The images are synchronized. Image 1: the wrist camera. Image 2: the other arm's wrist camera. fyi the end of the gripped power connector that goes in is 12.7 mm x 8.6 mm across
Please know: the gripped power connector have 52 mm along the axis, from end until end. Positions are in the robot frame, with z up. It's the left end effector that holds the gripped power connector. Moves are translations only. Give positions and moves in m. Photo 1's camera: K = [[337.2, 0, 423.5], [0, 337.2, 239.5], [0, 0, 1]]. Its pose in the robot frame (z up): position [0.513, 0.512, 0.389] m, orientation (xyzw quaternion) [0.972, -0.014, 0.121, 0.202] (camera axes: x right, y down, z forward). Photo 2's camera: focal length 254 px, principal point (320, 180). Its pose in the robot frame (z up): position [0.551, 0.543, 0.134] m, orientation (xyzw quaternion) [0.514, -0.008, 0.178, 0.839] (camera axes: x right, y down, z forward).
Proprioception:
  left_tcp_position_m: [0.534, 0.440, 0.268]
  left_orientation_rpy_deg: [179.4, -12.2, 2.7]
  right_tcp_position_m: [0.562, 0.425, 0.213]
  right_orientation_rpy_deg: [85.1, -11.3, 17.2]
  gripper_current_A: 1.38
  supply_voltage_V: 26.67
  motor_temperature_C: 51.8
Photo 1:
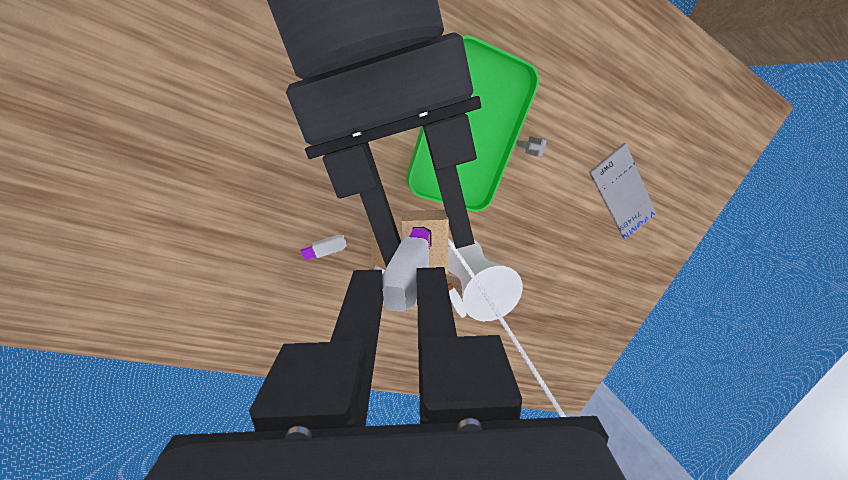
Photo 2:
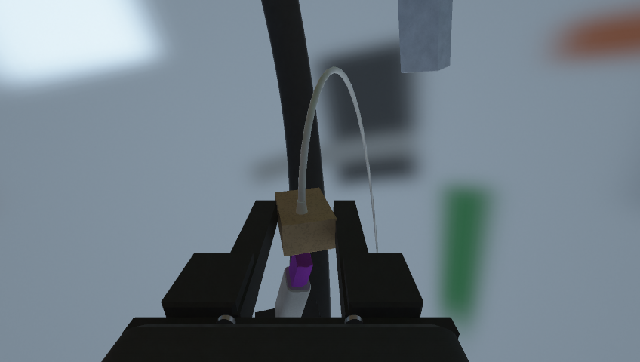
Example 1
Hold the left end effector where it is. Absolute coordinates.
[0.534, 0.440, 0.268]

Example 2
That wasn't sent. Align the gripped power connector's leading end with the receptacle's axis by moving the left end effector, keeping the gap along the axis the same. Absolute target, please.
[0.534, 0.437, 0.268]
